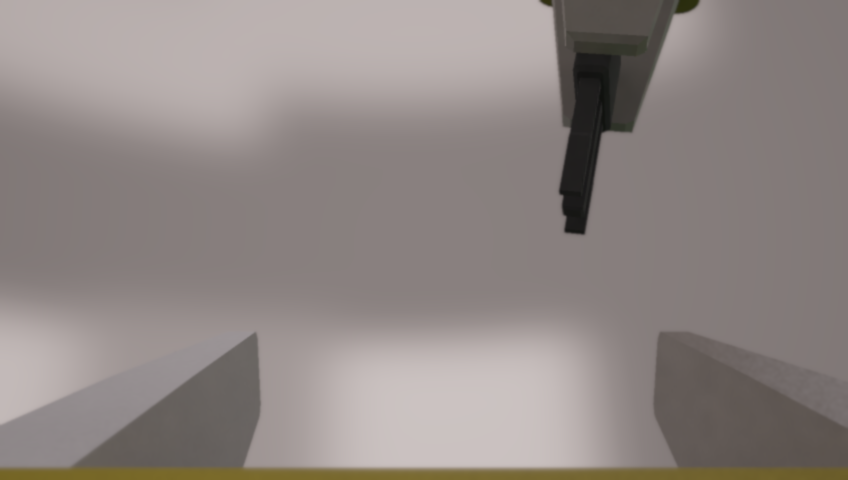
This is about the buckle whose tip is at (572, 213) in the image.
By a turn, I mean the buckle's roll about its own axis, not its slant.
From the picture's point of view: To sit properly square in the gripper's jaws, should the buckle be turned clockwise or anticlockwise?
clockwise
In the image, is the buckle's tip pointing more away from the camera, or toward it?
toward
